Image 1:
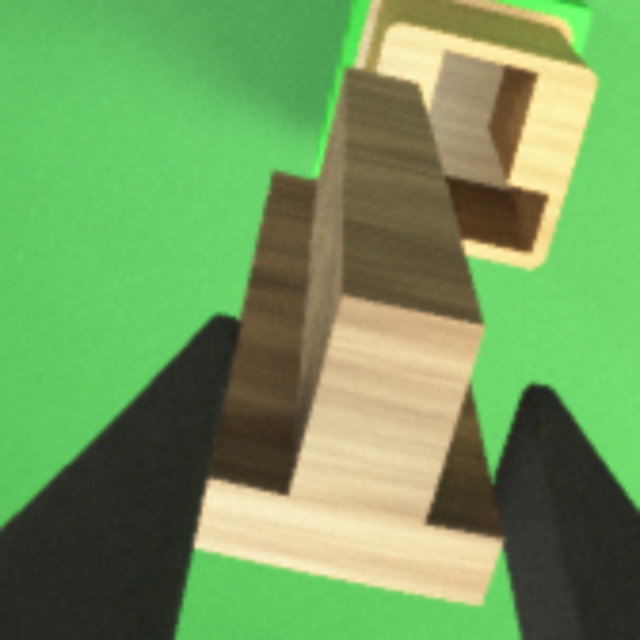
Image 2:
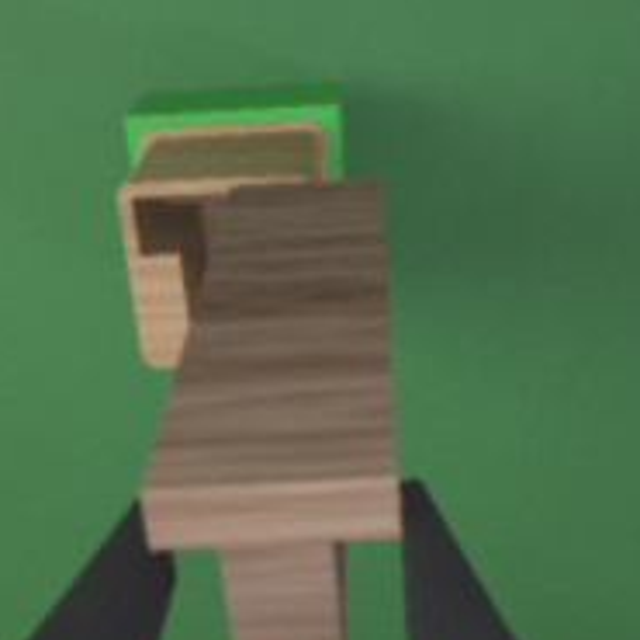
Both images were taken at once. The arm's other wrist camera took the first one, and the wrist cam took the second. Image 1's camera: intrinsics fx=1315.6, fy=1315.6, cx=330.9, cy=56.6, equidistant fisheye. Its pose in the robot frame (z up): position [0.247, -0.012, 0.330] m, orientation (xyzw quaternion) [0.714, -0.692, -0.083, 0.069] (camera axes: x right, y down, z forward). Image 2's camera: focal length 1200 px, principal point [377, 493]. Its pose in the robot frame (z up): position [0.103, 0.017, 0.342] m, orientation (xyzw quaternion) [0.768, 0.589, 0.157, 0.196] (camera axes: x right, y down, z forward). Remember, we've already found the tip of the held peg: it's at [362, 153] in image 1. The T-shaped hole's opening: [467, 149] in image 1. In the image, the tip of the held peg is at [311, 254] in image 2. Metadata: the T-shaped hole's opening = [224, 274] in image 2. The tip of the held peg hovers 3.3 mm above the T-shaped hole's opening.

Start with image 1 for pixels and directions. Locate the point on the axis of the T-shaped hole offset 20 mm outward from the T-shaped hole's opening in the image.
[476, 181]

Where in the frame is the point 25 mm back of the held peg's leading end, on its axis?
[363, 190]

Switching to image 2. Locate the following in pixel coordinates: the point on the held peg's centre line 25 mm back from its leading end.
[307, 299]

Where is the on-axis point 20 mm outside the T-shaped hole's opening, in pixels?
[214, 307]

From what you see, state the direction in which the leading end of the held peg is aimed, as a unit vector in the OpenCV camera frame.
[-0.01, -0.52, 0.85]

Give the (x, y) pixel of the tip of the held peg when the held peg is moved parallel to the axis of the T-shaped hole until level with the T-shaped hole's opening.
[312, 249]

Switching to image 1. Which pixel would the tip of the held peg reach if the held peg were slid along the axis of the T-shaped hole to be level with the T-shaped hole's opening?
[362, 148]

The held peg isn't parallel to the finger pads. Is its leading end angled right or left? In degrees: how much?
0 deg

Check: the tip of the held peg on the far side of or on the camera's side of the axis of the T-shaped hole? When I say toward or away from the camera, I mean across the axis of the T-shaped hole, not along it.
camera's side

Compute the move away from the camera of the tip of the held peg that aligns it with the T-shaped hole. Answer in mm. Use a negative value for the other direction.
3

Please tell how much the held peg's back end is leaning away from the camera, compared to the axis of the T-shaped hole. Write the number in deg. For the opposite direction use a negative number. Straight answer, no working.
-2

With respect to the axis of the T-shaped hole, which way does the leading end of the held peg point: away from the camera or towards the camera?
away

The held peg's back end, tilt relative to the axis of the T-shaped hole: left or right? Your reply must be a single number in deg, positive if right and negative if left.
1

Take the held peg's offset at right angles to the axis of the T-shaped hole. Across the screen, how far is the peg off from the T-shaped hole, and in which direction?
20 mm to the left
